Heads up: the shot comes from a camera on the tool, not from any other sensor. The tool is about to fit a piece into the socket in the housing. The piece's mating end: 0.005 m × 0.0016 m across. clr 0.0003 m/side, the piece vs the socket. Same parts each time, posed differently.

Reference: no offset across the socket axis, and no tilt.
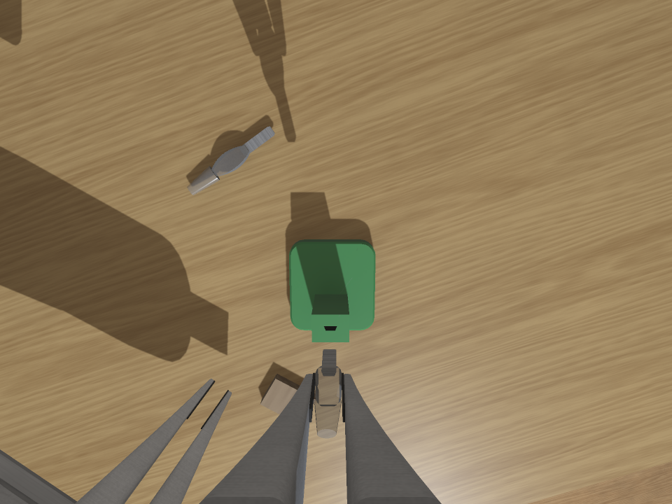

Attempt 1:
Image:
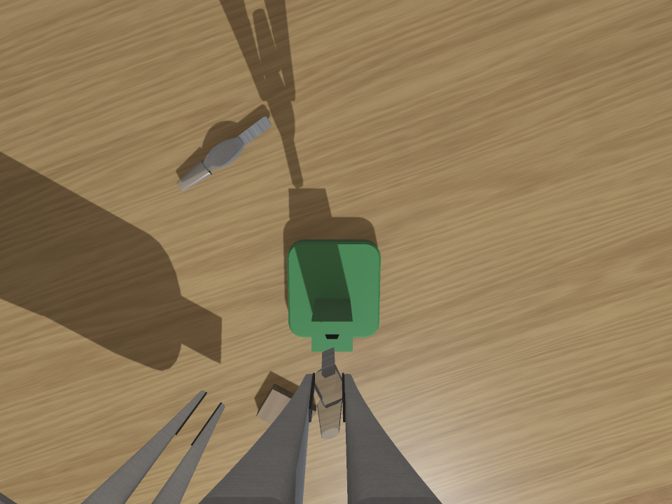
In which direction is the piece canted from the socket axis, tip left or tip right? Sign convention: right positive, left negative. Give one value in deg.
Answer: -1

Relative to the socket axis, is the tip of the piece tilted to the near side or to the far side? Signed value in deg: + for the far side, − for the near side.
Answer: 0

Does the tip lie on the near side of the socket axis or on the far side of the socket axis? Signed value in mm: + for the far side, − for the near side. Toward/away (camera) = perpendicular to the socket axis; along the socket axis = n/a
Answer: 2.5

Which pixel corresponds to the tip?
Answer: (328, 350)

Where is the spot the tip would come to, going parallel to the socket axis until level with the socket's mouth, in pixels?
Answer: (329, 342)

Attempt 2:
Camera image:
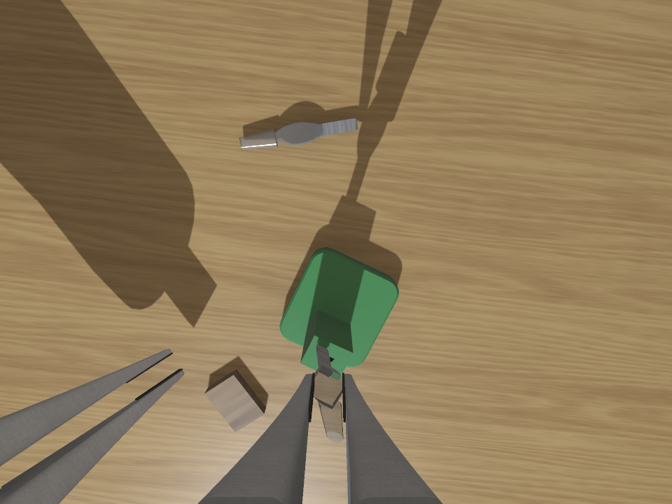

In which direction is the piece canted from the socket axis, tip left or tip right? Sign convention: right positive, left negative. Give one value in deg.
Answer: -6

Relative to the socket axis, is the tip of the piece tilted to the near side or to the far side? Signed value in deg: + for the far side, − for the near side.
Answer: -2

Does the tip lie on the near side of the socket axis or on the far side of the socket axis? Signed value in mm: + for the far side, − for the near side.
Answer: -4.2

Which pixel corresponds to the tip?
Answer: (321, 347)

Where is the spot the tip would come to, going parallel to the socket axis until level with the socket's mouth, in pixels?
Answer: (321, 347)

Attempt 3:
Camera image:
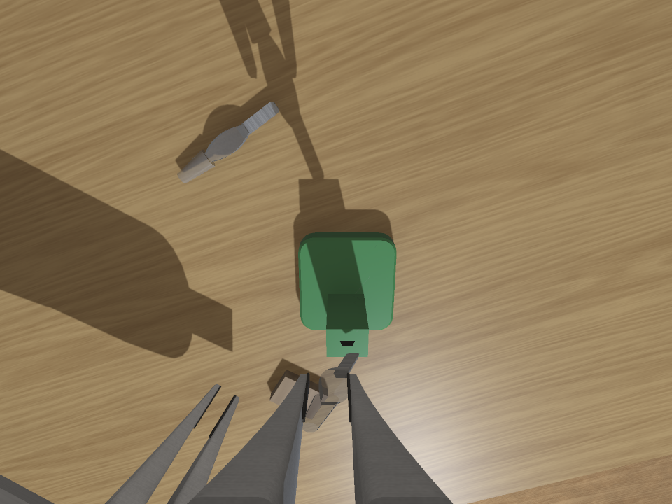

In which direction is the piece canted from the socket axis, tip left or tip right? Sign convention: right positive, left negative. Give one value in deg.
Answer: 15

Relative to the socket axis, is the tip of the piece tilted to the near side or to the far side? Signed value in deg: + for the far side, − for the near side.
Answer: 14

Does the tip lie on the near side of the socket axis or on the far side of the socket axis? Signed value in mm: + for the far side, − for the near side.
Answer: 1.7

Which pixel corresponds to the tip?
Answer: (353, 355)

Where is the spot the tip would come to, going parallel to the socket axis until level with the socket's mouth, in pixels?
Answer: (353, 346)
